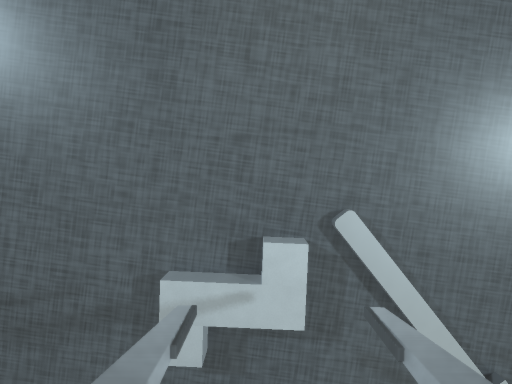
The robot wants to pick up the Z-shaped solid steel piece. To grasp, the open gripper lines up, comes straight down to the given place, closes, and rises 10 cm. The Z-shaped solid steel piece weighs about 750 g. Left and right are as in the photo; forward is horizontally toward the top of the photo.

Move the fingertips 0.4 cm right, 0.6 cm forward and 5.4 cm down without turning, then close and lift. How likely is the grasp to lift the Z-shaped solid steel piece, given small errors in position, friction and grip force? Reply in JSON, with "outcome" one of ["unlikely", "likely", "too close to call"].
{"outcome": "too close to call"}
